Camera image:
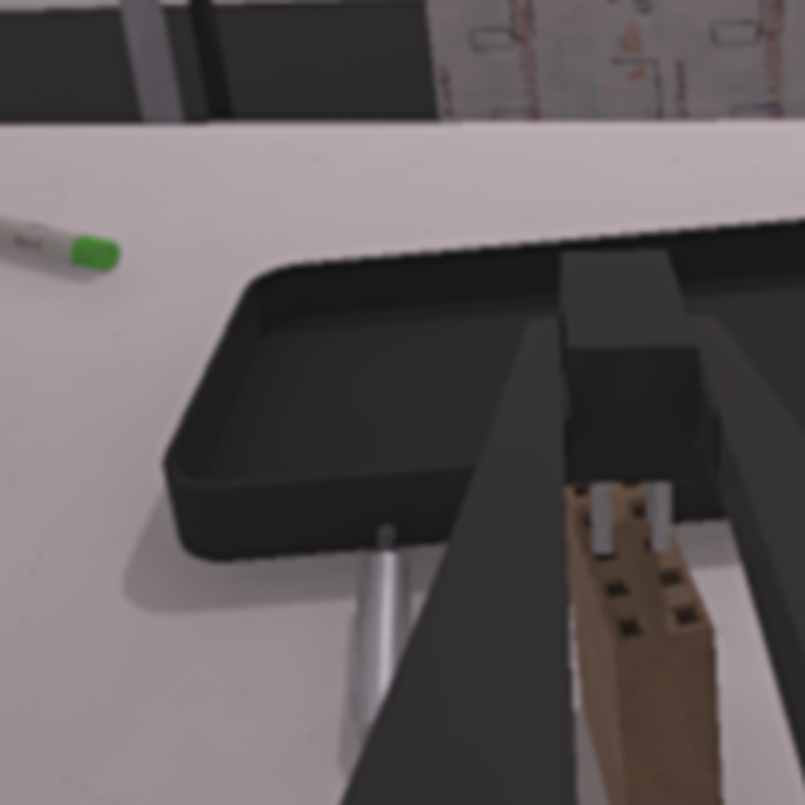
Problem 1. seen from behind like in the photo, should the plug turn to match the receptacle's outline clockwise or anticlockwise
anticlockwise
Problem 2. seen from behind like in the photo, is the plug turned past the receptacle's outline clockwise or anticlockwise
clockwise
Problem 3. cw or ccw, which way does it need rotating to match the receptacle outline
ccw
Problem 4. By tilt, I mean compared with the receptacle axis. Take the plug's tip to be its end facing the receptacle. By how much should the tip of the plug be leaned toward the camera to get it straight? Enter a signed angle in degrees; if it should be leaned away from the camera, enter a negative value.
-8°
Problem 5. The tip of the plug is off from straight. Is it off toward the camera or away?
toward
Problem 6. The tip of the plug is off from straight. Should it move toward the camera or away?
away
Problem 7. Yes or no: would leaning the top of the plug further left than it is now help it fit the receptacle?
yes
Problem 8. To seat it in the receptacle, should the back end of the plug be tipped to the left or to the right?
left
